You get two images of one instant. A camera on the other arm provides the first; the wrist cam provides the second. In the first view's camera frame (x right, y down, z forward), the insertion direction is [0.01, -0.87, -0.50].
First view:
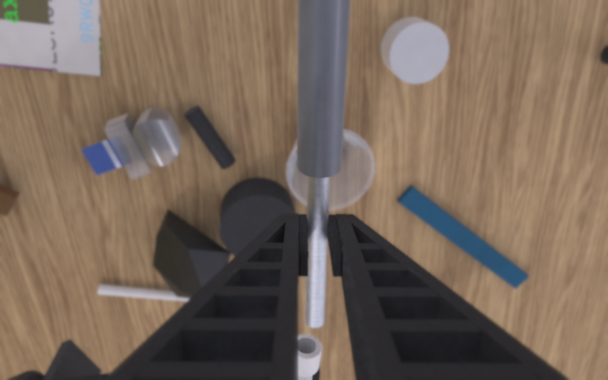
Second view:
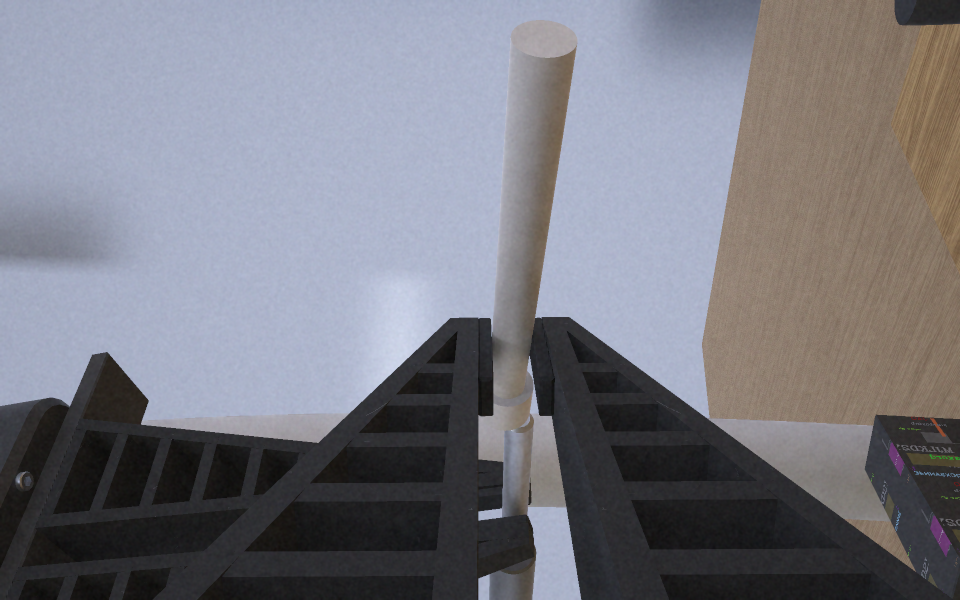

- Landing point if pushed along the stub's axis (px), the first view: (306, 330)
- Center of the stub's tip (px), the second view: (519, 418)
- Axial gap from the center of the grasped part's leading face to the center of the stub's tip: 6.4 mm
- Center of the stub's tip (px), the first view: (314, 322)
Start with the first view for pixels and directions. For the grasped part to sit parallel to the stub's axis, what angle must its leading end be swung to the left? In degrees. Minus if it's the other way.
+5
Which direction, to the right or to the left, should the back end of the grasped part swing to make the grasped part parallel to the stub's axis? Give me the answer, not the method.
Right
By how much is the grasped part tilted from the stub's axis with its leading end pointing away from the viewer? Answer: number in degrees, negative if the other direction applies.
-2
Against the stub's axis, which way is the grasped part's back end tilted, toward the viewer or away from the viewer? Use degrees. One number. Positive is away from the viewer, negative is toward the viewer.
+2
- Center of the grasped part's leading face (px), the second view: (504, 409)
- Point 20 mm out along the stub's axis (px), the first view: (313, 368)
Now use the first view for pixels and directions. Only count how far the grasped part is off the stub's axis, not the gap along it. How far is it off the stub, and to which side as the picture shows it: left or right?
2.4 mm to the left
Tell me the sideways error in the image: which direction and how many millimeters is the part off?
Left, 2.4 mm
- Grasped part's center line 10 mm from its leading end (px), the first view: (303, 367)
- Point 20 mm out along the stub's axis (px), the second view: (522, 352)
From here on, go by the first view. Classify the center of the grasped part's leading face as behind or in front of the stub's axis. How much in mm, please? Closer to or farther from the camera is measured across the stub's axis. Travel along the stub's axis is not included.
In front, 3.3 mm
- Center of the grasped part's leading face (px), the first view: (306, 345)
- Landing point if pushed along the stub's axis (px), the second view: (503, 429)
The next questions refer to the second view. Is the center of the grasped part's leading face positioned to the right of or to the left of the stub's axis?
Left
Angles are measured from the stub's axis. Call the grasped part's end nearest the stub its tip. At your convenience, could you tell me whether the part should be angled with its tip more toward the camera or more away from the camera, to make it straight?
Toward
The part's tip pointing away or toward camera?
away
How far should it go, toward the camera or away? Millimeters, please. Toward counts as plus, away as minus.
-2.7 mm
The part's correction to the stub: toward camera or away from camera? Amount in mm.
Away from camera, 2.7 mm.
